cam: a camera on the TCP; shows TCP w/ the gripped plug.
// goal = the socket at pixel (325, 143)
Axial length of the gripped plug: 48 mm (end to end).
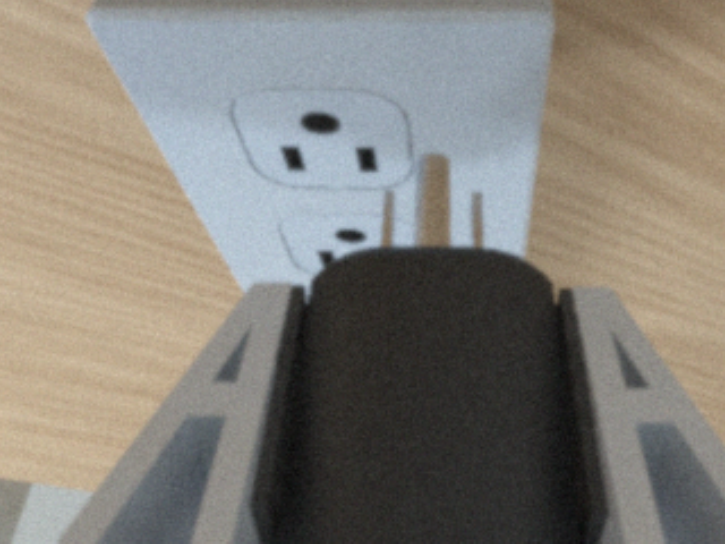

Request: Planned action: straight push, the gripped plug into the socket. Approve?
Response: Not yet. Twist the gripped plug 2.5° counterclockwise, as seen from its rear end. Shift the gripped plug 17.0 mm left and 12.0 mm away from the camera. Then push it straight in.

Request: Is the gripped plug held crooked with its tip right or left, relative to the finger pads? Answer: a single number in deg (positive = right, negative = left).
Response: 0.0
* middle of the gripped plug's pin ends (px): (433, 182)
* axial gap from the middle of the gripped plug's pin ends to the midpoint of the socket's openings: 11.9 mm
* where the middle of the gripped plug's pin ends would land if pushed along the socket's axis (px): (436, 112)
